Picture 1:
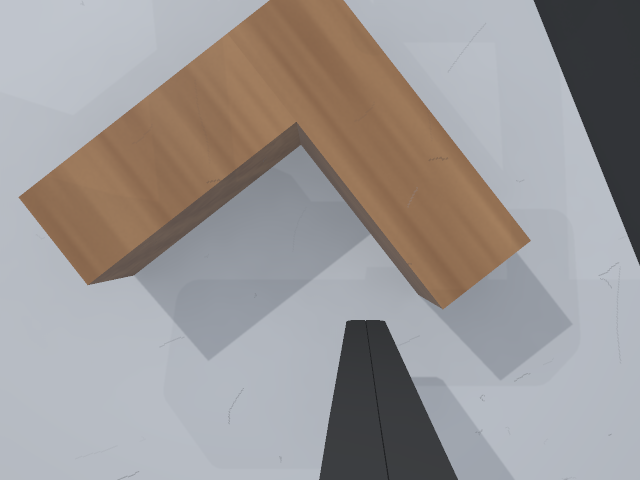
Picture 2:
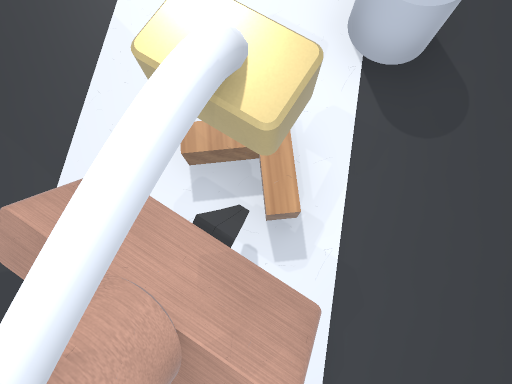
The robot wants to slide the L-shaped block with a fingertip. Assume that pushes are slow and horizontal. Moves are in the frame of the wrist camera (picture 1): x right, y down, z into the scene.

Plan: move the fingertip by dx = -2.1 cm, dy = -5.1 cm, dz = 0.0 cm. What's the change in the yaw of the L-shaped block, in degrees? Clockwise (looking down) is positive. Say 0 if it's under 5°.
0

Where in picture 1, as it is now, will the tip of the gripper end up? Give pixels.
(269, 91)

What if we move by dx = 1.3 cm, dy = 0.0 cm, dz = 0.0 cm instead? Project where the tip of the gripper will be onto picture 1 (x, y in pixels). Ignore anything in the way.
(423, 327)

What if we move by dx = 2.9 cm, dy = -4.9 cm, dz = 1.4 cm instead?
(478, 116)

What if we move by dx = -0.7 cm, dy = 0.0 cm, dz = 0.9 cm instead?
(333, 320)

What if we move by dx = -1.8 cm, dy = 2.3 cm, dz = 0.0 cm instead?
(282, 430)
